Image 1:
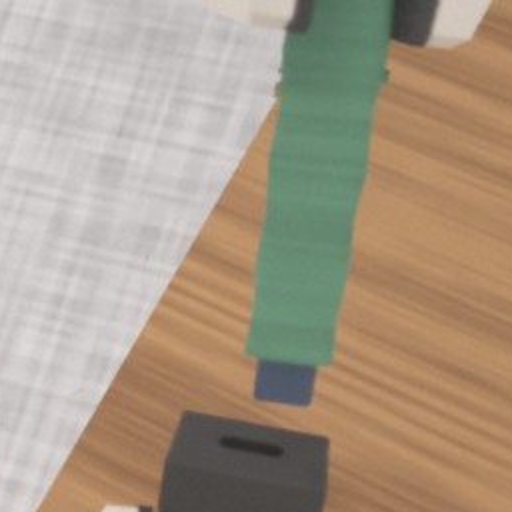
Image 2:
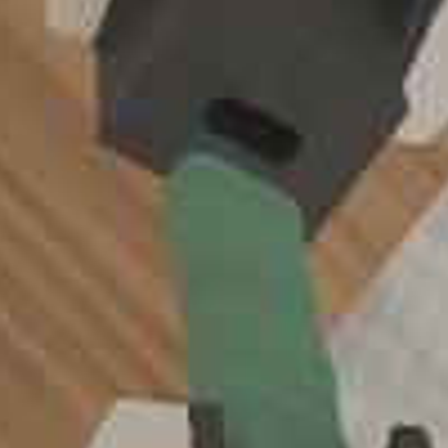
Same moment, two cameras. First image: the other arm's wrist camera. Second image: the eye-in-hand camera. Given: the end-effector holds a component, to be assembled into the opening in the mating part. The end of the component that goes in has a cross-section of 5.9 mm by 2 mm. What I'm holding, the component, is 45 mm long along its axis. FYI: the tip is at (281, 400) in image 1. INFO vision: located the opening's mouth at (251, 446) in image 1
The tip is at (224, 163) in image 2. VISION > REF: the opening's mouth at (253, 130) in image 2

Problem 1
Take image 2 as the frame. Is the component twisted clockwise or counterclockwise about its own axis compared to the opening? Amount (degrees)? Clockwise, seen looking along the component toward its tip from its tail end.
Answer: clockwise, 1.2 degrees
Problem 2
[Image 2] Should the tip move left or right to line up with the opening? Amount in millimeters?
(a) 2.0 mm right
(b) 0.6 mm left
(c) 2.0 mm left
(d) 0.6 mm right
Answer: a
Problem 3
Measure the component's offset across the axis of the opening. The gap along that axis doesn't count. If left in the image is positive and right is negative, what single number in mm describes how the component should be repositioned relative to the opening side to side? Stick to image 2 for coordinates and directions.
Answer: -2.0 mm
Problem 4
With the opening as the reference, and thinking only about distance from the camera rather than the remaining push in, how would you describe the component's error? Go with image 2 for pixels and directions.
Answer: Closer to the camera than the target
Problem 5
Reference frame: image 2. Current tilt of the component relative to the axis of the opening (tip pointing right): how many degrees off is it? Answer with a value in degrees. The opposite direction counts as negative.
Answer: -2.0
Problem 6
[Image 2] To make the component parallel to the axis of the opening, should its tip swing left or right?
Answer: right
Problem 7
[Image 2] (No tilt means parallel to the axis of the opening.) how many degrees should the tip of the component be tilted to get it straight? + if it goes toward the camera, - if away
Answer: -2.8°
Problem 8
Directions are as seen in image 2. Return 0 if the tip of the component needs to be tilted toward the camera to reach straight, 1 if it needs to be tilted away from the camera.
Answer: 1
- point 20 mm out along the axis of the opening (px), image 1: (290, 254)
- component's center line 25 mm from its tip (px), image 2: (264, 400)
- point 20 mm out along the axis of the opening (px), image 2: (273, 290)
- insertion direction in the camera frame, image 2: [0.02, -0.58, 0.82]
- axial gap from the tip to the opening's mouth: 5.4 mm
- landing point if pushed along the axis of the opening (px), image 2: (220, 124)
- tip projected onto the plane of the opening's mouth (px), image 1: (271, 447)
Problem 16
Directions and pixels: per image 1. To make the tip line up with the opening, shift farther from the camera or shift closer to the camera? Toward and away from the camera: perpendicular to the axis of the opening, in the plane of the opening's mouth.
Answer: closer
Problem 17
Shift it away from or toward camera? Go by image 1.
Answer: Toward
